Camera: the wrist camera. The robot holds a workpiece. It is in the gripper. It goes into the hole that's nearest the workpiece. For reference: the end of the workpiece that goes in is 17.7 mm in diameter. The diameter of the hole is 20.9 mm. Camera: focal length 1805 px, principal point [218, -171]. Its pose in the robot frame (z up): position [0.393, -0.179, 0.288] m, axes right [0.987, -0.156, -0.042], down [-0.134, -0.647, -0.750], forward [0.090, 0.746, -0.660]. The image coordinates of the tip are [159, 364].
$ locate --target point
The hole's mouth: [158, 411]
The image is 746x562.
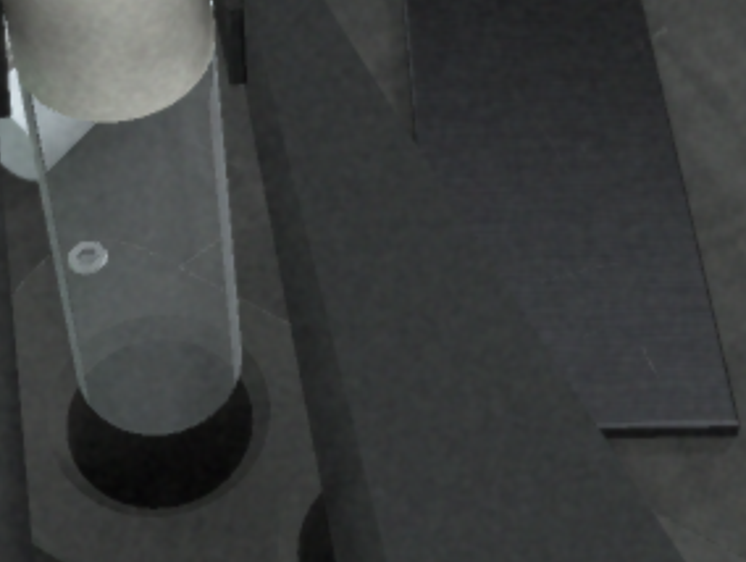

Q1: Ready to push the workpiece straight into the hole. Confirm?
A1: Yes. It's lined up and straight, so push it straight in.
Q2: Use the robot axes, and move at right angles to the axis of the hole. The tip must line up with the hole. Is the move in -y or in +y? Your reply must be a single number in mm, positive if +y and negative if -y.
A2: 0.8
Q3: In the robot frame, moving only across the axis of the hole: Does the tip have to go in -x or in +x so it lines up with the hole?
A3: -x
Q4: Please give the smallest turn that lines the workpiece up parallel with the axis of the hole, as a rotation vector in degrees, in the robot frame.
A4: [0, 1, 0]
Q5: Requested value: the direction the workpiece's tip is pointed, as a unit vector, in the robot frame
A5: [0.02, 0.00, -1.00]
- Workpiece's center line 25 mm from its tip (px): [139, 222]
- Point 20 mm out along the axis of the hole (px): [146, 307]
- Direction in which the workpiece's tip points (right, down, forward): [0.06, 0.75, 0.66]
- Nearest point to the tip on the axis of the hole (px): [152, 358]
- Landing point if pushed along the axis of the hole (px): [165, 416]
